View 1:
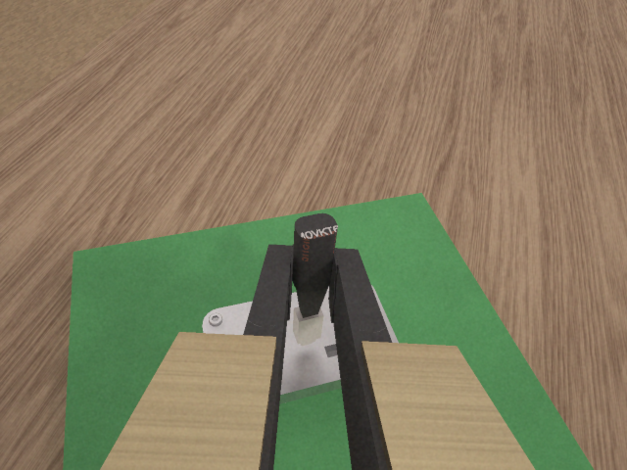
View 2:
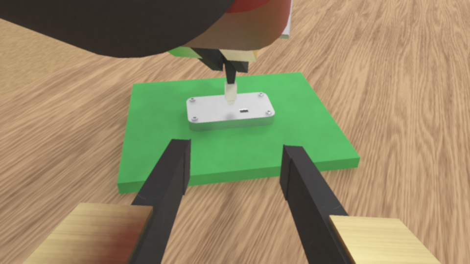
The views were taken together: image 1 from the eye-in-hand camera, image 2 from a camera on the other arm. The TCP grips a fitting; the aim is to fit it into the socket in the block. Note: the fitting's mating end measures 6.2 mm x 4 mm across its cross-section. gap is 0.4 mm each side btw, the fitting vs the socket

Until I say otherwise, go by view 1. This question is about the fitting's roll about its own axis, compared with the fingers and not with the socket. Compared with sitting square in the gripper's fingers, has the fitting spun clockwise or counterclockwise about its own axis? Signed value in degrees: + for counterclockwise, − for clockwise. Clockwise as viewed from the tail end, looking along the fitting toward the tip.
20
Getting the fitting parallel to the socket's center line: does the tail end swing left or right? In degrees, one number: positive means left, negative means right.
-1
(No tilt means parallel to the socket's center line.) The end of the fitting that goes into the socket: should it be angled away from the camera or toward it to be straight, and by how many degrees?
Away from the camera, 3°
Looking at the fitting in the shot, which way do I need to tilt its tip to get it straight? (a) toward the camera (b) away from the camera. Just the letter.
b
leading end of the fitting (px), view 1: [306, 342]
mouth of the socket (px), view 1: [334, 349]
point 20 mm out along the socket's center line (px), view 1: [340, 323]
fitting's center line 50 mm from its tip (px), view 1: [313, 256]
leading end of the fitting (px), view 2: [230, 104]
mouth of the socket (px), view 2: [244, 110]
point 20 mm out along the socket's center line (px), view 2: [244, 90]
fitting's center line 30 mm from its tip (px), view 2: [230, 72]
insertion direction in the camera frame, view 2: [-0.01, 0.81, 0.59]
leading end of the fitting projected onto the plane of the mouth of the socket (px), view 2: [230, 109]
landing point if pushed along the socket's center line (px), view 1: [305, 348]
